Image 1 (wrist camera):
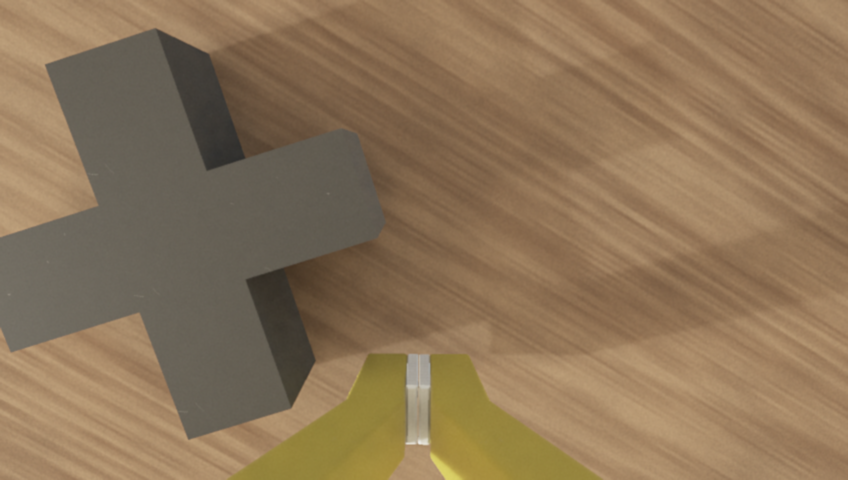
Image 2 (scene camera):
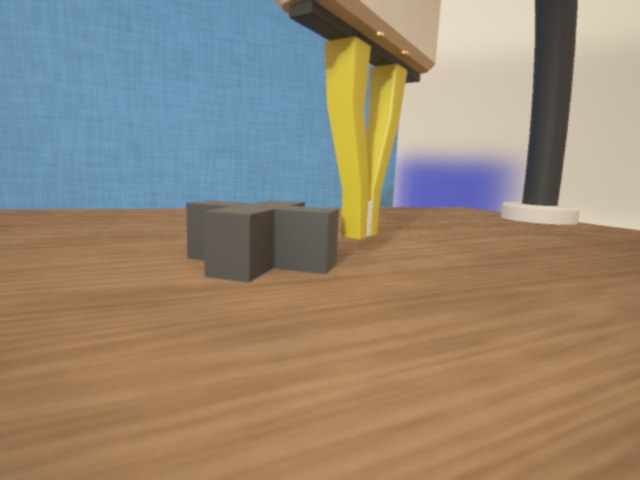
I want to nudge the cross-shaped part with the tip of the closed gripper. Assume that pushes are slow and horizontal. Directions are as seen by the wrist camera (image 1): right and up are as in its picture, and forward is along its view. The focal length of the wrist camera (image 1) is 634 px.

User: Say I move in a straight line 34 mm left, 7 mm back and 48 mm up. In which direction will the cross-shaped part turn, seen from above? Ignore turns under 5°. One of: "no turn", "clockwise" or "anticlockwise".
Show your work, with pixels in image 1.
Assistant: The push goes from (418, 379) to (268, 175).
In image 1, it goes mostly up.
The center of mass is at (199, 233).
The push's line passes right of the center of mass.
Pushing up, right of the center of mass, turns it counterclockwise.
Answer: anticlockwise
